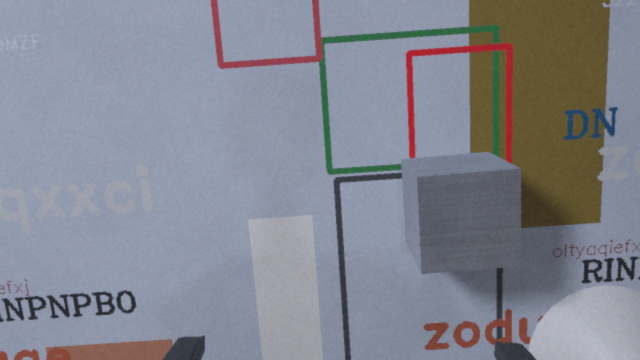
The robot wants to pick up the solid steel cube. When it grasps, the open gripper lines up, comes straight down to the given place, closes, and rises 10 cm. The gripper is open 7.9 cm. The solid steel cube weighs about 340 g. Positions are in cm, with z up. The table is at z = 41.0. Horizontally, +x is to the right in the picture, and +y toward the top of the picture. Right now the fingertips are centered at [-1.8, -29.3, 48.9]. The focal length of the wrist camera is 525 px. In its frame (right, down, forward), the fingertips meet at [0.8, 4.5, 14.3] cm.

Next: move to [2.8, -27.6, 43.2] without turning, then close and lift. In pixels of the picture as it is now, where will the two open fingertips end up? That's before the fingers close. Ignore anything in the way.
[360, 221] and [572, 226]

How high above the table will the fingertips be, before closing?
2.2 cm

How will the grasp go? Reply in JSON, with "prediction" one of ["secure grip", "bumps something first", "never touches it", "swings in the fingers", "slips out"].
{"prediction": "secure grip"}
